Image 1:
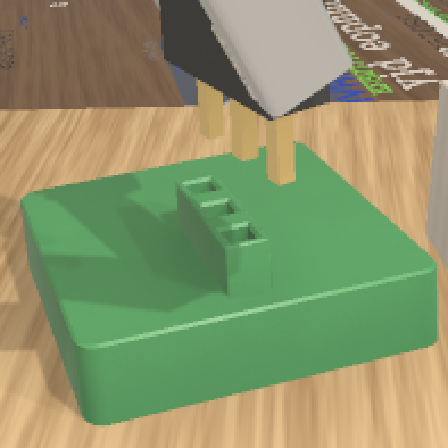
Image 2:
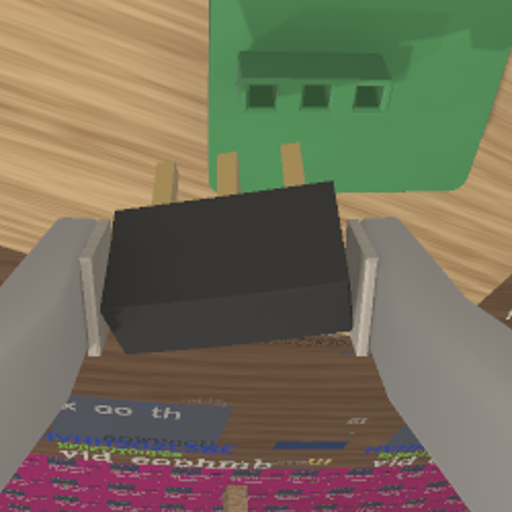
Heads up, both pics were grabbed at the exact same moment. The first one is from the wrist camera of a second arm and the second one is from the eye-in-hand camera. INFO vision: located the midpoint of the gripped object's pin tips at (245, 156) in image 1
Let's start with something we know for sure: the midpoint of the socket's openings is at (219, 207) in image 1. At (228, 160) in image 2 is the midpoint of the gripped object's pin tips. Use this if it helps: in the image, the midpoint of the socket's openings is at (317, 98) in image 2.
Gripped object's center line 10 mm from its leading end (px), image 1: (242, 109)
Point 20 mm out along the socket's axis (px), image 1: (212, 122)
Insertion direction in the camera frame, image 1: [0.10, 0.96, 0.25]
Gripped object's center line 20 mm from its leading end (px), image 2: (228, 238)
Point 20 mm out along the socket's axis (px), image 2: (332, 158)
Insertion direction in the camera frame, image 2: [-0.04, -0.66, 0.75]
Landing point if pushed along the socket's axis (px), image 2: (224, 96)
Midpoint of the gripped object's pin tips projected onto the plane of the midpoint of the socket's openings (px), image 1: (252, 251)
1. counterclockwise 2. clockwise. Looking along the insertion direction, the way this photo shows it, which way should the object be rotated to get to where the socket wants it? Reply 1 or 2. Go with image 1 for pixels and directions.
2
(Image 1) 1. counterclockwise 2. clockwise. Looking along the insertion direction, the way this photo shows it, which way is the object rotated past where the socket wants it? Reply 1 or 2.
1
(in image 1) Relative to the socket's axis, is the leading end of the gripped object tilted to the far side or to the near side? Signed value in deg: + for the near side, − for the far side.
-2.2
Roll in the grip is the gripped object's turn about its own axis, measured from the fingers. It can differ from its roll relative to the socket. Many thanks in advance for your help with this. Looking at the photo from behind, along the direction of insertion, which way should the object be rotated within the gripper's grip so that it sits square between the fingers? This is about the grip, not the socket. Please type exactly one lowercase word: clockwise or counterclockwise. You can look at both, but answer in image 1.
clockwise
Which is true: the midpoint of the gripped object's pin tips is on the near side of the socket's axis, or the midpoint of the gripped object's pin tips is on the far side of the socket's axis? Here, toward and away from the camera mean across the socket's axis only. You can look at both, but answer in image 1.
Near side
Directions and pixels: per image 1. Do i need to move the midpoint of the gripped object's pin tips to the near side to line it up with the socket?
No
